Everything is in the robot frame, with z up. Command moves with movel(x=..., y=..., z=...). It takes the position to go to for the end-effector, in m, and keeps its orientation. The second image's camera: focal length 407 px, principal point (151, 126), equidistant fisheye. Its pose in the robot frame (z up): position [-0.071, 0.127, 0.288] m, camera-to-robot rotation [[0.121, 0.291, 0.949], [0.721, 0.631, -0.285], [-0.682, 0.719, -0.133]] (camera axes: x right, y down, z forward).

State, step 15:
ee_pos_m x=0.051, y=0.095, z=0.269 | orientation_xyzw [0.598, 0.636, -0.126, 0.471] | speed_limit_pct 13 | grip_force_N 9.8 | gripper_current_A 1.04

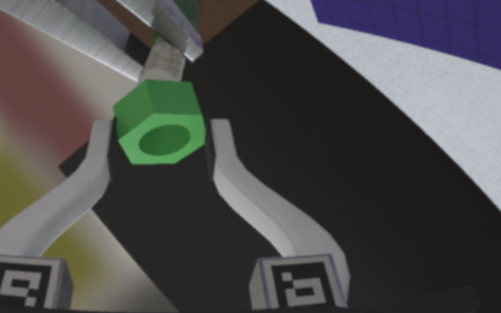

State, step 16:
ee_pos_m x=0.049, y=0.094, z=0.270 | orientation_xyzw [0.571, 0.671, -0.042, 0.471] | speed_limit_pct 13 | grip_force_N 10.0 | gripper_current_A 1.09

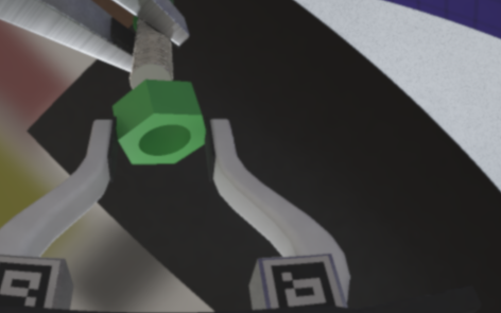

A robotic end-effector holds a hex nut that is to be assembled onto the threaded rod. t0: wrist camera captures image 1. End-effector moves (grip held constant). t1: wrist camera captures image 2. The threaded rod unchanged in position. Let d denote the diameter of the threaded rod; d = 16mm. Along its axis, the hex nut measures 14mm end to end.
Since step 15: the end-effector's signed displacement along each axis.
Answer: x=-0.002, y=-0.001, z=0.001
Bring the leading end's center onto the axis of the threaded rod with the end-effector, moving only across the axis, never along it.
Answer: movel(x=0.049, y=0.093, z=0.272)
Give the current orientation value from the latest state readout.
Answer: [0.571, 0.671, -0.042, 0.471]
